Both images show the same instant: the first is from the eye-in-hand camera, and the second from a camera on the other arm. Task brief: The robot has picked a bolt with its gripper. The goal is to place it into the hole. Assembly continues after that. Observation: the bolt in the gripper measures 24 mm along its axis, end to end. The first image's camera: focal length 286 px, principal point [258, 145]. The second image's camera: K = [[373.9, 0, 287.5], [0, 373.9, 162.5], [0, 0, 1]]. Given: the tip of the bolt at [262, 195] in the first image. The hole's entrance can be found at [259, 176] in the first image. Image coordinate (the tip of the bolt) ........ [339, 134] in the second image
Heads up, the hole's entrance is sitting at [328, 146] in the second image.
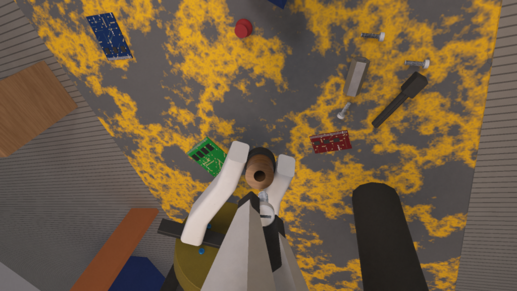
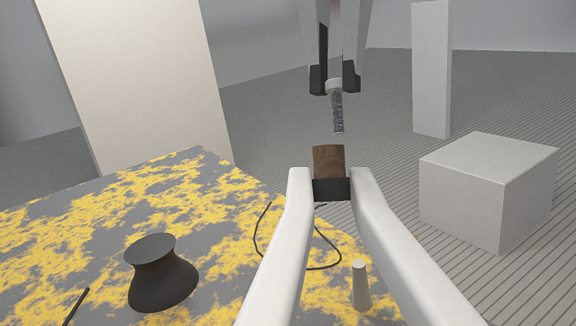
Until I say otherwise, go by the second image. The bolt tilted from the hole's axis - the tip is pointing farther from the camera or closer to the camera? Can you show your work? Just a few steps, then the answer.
Tip at [339, 134]
20 mm back along its center line: [336, 89]
If it were straight, that would be at [336, 88]
The difference has a component of 0.7 px farther from the camera
At about 0.59 px/mm, that's 0.7 / 0.59 = 1.2 mm
Its tail end leans asin(1.2 / 20) = 3° that way, so its tip points closer to the camera
Answer: Closer

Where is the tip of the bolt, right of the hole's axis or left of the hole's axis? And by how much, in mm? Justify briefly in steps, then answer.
Tip at [339, 134], hole at [328, 146]
Gap along the axis ≈ 4.2 mm
Pushed straight in, it lands at [339, 143]
Its miss has a component of 11.8 px right
Scale that way ≈ 2.29 px/mm
Offset = 11.8 / 2.29 = 5.2 mm
Answer: Right, 5.2 mm

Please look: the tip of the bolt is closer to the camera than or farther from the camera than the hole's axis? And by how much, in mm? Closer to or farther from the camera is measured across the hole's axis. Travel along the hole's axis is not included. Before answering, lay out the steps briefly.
The second image: tip at [339, 134], hole at [328, 146]
The first image: tip at [262, 195], hole at [259, 176]
Let g be the gap along the axis, d the offset away from the second image's camera, and s the offset to the right in the second image
s ≈ 5.2 mm
In the second image it looks 5.0 mm out along the axis: 0.99 g - 0.1 d = 5.0
In the first image it looks 9.5 mm out along the axis: 0.35 g - 0.87 d + 0.35 s = 9.5
Solving: g = 4.3 mm, d = -7.1 mm
Answer: Closer, 7.1 mm
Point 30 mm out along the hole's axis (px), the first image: [258, 202]
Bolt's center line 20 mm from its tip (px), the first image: [263, 212]
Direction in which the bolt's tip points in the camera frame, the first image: [0.01, -0.19, 0.98]
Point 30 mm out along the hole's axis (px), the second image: [324, 80]
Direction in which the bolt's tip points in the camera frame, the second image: [0.05, 0.99, -0.12]
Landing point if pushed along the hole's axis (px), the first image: [263, 192]
